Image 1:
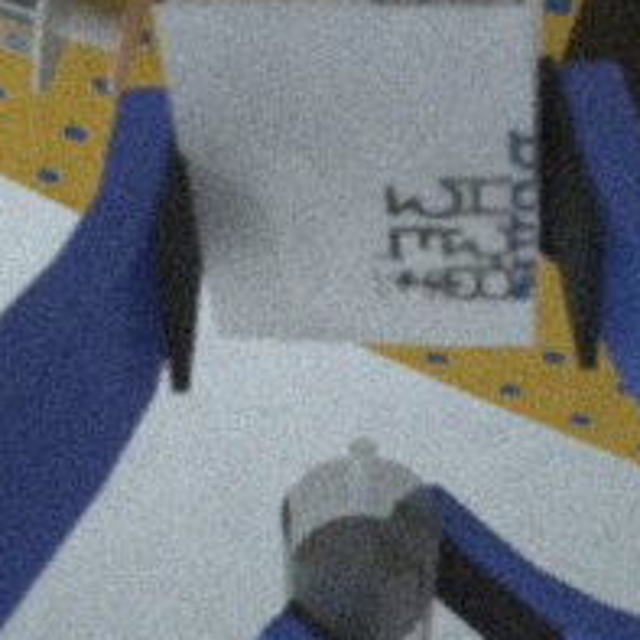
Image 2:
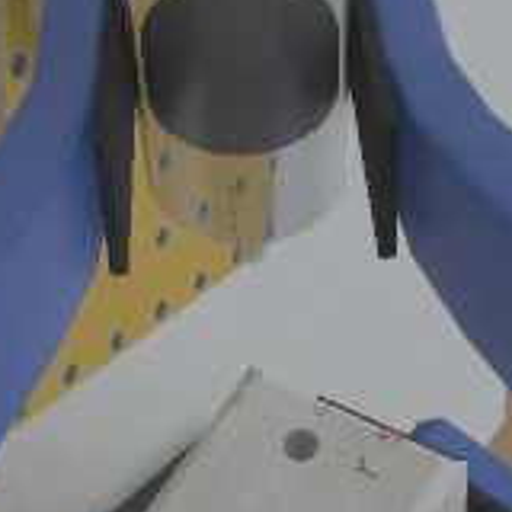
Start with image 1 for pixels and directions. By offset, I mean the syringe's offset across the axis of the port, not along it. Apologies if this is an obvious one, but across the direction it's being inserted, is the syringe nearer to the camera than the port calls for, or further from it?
further
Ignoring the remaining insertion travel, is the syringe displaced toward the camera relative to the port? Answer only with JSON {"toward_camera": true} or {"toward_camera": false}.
{"toward_camera": false}
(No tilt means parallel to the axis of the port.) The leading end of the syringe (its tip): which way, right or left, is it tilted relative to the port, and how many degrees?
Right, 4.9°
